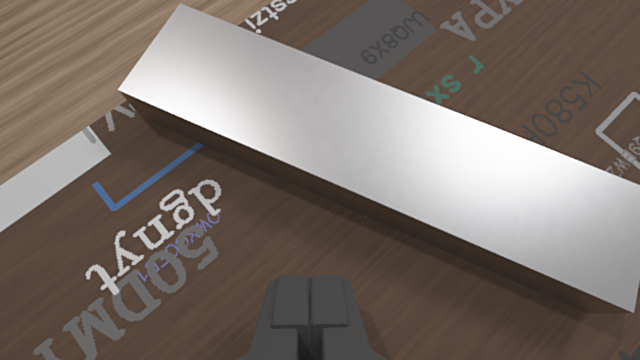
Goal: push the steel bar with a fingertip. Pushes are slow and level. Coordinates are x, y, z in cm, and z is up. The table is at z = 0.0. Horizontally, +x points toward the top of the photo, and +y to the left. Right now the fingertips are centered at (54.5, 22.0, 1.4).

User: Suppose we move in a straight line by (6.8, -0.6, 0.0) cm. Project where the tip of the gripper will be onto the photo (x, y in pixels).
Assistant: (330, 80)

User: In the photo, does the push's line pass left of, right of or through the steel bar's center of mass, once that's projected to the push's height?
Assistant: Left of it

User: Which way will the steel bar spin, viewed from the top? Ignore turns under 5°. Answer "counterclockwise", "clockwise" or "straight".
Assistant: clockwise
